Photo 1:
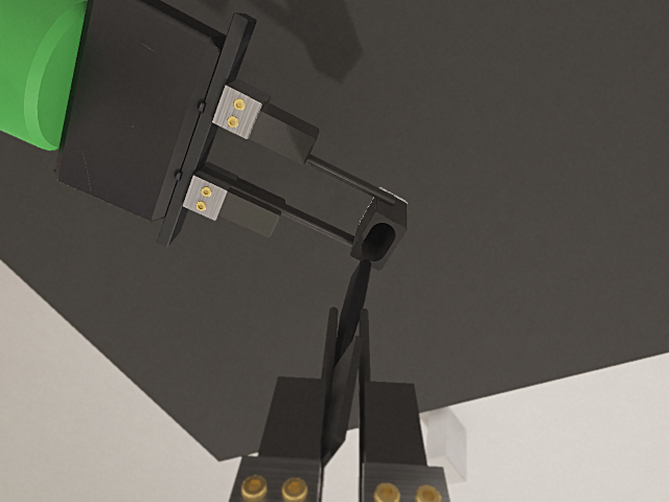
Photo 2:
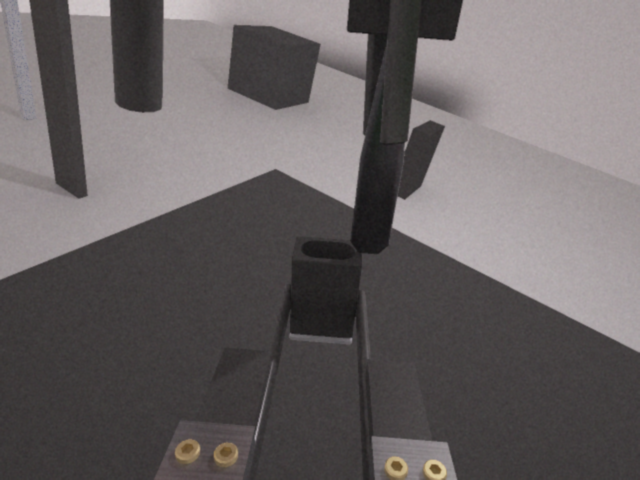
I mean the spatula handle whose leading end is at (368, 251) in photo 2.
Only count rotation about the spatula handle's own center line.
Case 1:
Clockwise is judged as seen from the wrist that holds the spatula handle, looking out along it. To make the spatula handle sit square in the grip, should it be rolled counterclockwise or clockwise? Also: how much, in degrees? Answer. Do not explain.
Counterclockwise, 25°

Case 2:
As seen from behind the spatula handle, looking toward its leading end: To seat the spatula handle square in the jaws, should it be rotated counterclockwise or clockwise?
Counterclockwise

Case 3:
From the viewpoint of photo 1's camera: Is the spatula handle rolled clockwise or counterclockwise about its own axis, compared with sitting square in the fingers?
Clockwise

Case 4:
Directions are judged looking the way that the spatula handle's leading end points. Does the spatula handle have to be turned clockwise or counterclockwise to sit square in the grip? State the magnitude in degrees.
Counterclockwise, 25°
